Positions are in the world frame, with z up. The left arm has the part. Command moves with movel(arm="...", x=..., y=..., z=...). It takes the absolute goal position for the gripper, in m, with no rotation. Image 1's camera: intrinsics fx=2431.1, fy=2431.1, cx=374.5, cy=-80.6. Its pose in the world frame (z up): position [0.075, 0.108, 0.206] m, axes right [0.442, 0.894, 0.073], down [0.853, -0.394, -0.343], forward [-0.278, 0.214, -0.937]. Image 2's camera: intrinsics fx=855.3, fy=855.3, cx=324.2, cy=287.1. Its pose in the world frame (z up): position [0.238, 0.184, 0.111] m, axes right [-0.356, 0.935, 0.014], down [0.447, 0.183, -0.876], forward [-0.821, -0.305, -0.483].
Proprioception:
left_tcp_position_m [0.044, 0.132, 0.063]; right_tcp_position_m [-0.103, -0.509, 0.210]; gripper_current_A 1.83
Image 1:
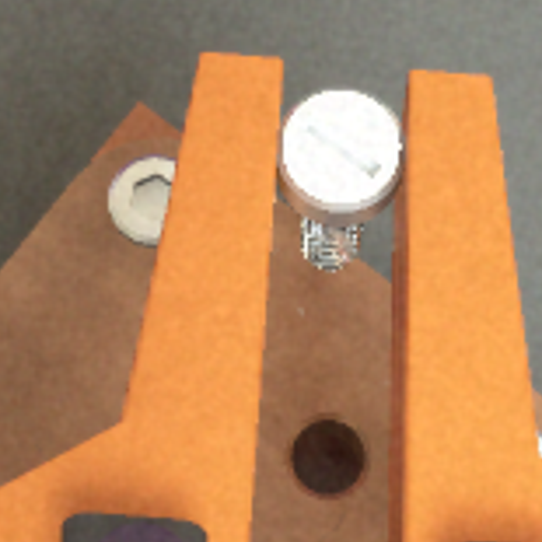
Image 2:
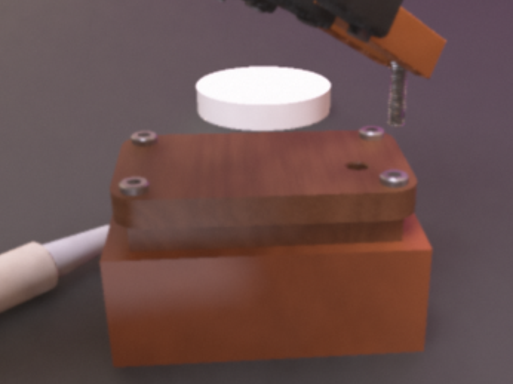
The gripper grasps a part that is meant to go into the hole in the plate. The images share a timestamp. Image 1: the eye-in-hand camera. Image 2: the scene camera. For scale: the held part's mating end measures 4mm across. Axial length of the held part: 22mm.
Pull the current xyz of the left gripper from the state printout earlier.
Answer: [0.044, 0.132, 0.063]

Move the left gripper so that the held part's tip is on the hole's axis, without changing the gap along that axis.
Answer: movel(arm="left", x=0.056, y=0.127, z=0.063)

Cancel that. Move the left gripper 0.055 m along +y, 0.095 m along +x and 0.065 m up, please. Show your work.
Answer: Now at [0.044, 0.132, 0.063]
Move by [0.095, 0.055, 0.065]
x: 0.044 + 0.095 = 0.139
y: 0.132 + 0.055 = 0.187
z: 0.063 + 0.065 = 0.128
So: movel(arm="left", x=0.139, y=0.187, z=0.128)

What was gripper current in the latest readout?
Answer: 1.83 A
